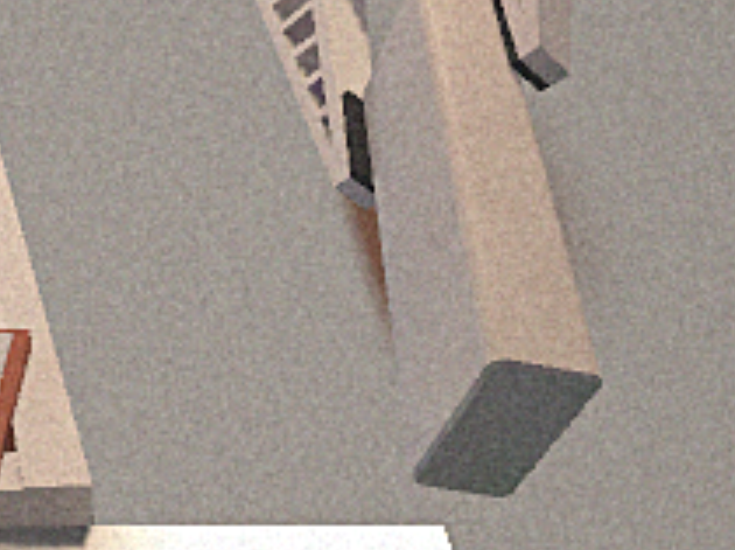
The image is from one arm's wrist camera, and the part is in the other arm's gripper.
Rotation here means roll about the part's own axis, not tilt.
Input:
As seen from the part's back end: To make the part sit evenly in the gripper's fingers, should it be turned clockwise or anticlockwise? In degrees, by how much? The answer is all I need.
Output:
29 degrees anticlockwise

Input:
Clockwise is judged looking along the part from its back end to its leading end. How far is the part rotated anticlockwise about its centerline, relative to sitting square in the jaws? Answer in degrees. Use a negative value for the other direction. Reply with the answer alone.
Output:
-29

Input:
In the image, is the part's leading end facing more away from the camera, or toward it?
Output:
Toward
